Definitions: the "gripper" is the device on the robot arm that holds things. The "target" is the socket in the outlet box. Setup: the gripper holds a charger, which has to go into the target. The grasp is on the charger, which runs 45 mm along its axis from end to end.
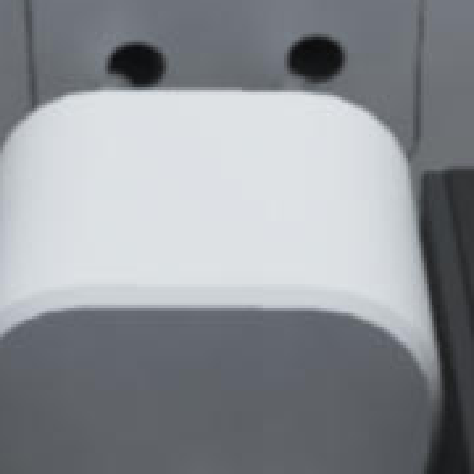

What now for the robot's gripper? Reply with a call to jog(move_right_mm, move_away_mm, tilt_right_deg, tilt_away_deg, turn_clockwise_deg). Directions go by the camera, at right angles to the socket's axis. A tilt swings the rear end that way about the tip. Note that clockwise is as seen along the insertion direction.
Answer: jog(2.6, -2.7, 2, 4, -2)
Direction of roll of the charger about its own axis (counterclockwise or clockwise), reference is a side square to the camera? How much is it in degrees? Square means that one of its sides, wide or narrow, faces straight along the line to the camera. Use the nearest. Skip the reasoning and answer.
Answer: 0°
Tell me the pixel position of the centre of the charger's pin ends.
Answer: (203, 89)
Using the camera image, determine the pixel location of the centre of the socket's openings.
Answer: (226, 63)
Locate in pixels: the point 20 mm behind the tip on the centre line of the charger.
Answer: (201, 219)
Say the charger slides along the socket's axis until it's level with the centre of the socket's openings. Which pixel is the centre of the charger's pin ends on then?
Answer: (203, 85)
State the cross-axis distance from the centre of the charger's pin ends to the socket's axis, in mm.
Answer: 3.7
